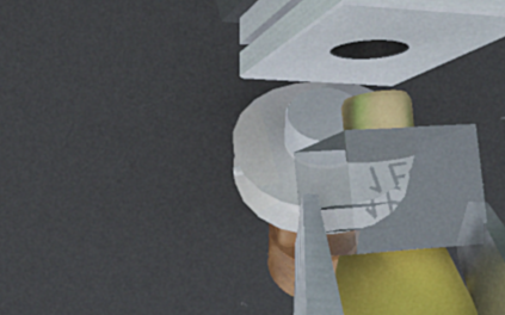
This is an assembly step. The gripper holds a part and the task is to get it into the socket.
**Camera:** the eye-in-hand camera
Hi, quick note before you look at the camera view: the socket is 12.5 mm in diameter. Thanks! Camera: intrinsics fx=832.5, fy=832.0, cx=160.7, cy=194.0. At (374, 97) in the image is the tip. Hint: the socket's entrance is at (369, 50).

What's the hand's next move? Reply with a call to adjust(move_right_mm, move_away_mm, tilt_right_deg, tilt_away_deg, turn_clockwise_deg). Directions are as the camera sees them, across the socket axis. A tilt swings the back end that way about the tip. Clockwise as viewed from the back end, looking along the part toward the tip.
adjust(-0.8, 5.8, -5, -1, 0)

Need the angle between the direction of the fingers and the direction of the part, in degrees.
50°

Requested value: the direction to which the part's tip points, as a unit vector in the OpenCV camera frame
[-0.08, -0.99, 0.09]

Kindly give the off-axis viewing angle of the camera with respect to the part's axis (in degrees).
80°

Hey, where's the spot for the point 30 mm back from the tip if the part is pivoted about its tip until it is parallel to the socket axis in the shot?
(378, 286)

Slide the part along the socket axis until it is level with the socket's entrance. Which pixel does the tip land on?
(373, 40)
